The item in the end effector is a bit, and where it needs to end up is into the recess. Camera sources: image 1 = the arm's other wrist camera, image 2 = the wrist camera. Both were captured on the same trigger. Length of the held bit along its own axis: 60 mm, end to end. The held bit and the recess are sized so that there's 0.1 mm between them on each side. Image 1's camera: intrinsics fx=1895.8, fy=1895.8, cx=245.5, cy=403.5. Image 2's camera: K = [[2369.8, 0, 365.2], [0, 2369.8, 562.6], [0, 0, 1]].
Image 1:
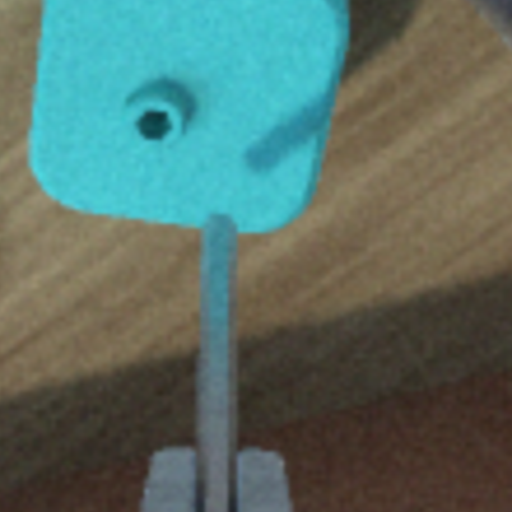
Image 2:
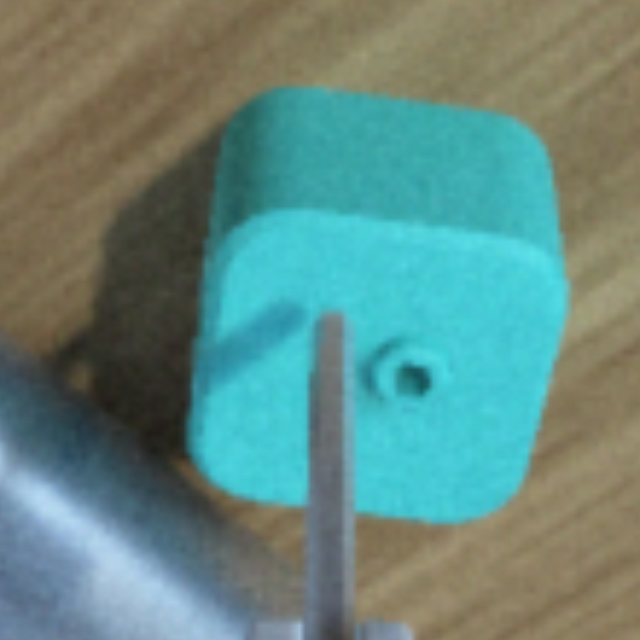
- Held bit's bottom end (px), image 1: (219, 224)
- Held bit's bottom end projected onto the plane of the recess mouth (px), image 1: (220, 200)
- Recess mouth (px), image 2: (411, 381)

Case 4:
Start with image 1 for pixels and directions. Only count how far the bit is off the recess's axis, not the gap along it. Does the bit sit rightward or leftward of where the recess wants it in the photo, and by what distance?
Rightward, 6 mm

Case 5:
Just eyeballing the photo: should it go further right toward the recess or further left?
It should go further left.
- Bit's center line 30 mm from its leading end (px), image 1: (217, 438)
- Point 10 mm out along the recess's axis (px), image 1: (149, 182)

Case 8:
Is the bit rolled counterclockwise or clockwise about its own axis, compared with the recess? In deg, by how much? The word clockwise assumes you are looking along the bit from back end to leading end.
Can't tell exactly from this view: somewhere between 4 deg clockwise and 31 deg counterclockwise. I'd look again from closer, or from another side.

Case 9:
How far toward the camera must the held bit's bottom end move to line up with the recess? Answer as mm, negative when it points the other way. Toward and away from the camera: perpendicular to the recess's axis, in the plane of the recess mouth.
8

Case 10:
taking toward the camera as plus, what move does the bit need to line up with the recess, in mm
+8 mm
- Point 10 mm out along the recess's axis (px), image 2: (414, 462)
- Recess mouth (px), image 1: (154, 125)
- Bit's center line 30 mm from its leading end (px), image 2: (330, 591)

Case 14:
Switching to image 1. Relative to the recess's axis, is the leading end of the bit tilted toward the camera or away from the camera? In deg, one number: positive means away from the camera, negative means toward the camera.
-1

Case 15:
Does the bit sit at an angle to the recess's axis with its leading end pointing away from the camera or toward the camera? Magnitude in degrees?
Toward, 1 deg
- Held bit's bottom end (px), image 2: (332, 325)
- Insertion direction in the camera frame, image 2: [-0.01, -0.65, 0.76]
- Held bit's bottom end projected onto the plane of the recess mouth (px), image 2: (333, 294)
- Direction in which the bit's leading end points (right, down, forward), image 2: [0.00, -0.63, 0.78]

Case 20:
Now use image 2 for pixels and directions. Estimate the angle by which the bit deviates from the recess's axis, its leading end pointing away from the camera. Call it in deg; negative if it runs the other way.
1
